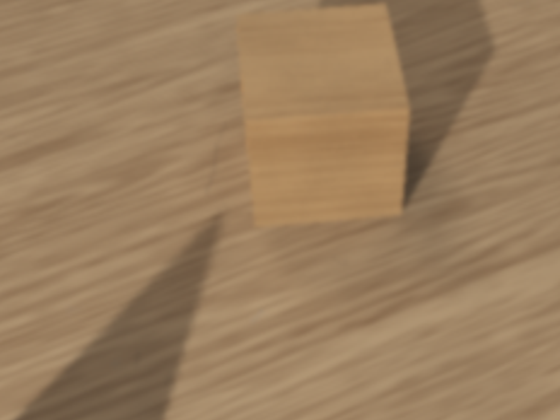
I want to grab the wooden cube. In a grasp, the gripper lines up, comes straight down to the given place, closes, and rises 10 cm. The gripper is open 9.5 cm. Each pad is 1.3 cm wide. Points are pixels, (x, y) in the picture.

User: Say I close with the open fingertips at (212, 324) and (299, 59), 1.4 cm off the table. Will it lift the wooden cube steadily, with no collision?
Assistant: Yes
